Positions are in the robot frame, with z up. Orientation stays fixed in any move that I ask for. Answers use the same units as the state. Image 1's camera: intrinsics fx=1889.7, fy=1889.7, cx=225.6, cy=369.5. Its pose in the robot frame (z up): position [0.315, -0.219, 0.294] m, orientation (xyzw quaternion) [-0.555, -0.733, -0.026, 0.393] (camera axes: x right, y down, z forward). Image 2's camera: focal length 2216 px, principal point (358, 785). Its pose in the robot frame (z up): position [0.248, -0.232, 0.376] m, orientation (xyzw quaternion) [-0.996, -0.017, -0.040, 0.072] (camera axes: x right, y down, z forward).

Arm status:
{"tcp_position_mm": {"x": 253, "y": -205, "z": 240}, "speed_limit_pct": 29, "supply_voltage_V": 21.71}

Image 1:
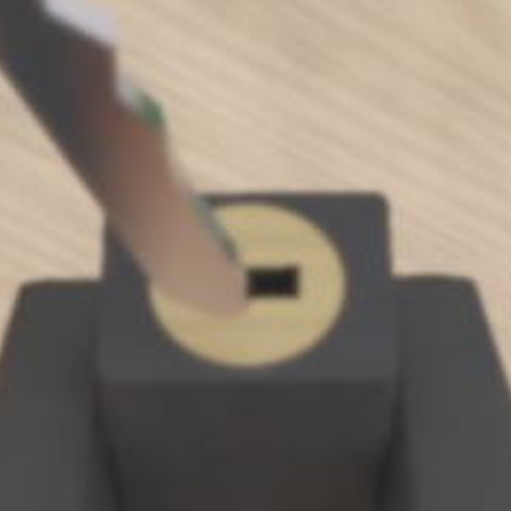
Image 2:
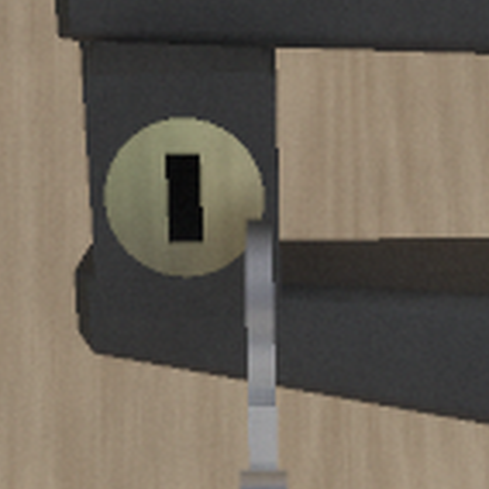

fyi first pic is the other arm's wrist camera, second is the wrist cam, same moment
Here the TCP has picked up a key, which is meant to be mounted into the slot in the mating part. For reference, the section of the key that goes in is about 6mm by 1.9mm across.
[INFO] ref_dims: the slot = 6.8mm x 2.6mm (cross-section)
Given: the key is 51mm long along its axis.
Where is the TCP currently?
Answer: {"x": 253, "y": -205, "z": 240}
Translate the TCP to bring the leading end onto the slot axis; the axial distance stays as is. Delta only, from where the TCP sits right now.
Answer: {"x": -5, "y": 0, "z": 0}
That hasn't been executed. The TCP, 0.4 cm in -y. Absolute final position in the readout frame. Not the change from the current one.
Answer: {"x": 253, "y": -209, "z": 240}
